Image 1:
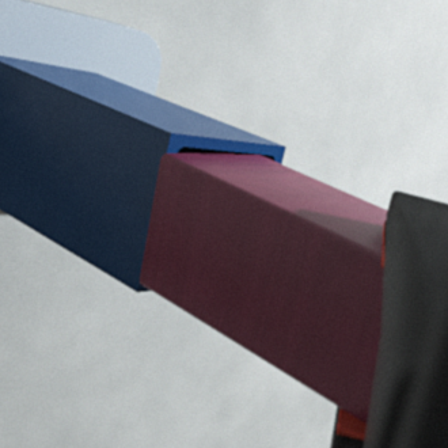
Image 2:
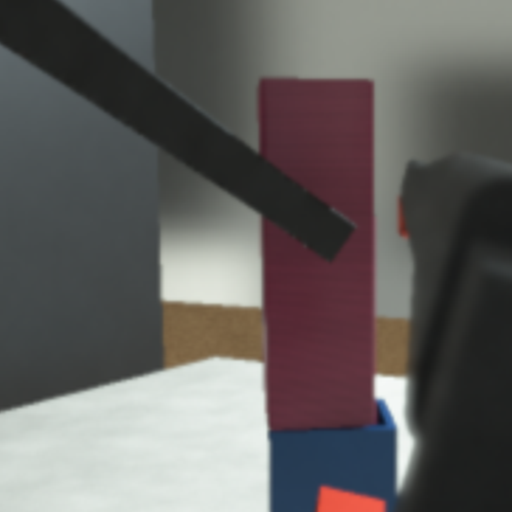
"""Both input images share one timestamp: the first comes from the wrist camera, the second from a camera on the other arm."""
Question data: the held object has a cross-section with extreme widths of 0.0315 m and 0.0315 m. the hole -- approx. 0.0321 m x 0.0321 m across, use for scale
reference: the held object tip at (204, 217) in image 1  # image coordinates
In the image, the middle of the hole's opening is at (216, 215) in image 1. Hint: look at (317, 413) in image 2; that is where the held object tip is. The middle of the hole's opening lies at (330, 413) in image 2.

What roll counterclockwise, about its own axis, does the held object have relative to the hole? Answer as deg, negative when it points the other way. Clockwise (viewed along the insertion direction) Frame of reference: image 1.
3.4
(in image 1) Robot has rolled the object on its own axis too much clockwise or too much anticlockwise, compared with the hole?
anticlockwise
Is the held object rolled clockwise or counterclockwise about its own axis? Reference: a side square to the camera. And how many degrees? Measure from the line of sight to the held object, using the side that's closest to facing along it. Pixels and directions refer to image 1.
23.5° counterclockwise
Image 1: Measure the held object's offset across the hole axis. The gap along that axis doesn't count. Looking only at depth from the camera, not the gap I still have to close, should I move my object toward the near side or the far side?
Toward the far side.
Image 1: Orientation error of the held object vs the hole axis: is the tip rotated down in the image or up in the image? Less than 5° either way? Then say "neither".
neither
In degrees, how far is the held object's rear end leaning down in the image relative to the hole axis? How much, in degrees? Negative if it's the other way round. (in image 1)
1.0
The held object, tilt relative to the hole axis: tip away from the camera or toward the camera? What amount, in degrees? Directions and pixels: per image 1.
0.3° toward
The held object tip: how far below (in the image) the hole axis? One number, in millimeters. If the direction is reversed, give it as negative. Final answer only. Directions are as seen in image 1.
2
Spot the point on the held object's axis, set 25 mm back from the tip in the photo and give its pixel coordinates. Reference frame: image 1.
(278, 256)
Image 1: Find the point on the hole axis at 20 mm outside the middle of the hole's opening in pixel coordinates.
(274, 243)
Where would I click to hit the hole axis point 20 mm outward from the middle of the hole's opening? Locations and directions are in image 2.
(329, 350)
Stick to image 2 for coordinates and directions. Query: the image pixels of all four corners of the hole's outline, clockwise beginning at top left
(278, 403), (377, 400), (388, 426), (277, 429)
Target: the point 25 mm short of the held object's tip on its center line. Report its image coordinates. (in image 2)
(316, 333)
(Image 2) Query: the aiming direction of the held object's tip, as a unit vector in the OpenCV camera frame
[0.00, 0.99, 0.15]
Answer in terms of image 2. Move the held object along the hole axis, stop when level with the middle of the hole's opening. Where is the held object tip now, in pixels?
(317, 414)
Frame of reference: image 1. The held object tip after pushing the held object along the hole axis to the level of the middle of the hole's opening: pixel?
(203, 217)
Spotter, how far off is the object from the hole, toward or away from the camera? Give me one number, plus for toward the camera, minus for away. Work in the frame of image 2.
+1 mm
